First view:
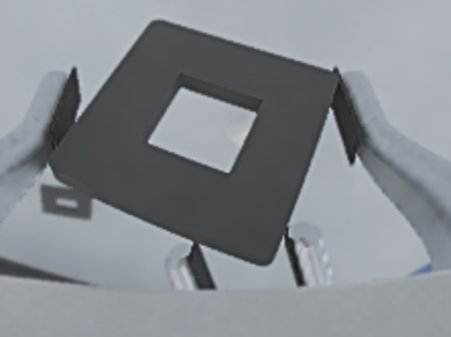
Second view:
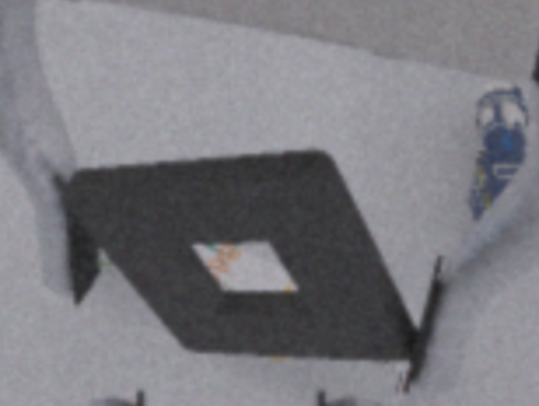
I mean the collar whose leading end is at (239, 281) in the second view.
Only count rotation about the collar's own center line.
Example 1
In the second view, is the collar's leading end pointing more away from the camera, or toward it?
Toward
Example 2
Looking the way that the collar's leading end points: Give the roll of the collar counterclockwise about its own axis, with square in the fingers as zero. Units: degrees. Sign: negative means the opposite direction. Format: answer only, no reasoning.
-23.7
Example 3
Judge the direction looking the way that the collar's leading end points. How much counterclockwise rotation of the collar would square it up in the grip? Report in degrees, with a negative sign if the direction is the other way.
23.7
